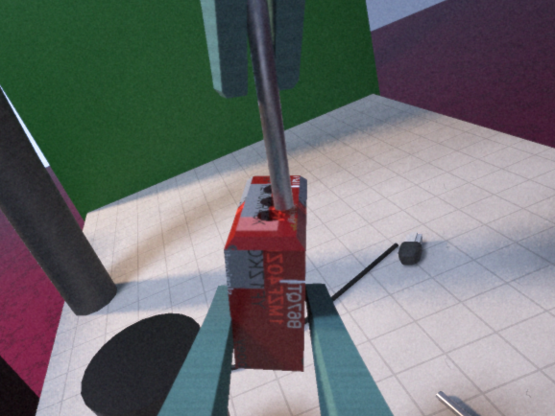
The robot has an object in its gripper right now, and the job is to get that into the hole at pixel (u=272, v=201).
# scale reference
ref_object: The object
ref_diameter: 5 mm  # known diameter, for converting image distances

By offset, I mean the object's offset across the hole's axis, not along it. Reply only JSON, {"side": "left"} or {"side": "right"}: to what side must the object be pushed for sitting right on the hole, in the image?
{"side": "left"}
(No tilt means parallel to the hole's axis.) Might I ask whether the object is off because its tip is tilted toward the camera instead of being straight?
No
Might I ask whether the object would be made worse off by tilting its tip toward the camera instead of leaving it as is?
No
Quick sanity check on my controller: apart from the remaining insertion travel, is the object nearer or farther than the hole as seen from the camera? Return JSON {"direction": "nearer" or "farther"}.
{"direction": "nearer"}
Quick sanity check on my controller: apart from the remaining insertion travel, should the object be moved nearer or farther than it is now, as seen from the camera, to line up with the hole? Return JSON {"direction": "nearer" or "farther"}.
{"direction": "farther"}
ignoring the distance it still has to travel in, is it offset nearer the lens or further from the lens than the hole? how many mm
nearer the lens, 7.4 mm
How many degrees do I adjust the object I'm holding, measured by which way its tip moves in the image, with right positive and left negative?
-7°
